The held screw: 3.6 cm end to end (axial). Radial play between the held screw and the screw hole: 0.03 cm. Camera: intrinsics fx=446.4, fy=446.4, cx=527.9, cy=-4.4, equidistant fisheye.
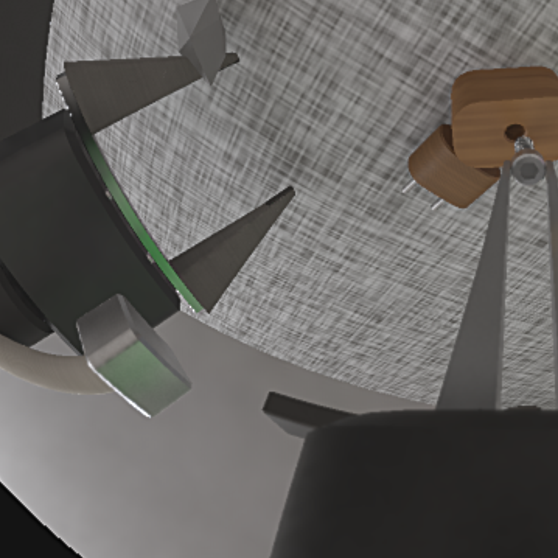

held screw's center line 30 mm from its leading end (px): [527, 165]
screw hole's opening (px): [515, 133]
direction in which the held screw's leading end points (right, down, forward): [-0.06, 0.07, 1.00]

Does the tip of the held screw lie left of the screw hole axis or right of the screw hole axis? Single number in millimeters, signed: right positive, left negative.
+2.0
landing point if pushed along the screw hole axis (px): [521, 138]

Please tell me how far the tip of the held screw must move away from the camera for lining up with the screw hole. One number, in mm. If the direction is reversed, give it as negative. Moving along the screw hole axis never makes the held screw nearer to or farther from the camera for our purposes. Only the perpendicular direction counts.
-3.6

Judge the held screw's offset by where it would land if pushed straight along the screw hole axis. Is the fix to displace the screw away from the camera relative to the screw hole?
No

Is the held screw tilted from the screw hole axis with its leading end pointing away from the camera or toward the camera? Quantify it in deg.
away, 21 deg

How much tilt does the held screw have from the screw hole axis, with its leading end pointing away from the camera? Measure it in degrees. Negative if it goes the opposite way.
+21
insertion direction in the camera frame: [-0.17, -0.27, 0.95]

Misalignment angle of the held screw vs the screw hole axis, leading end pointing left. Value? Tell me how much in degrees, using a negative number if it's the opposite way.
-1
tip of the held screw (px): [523, 144]
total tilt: 21 deg
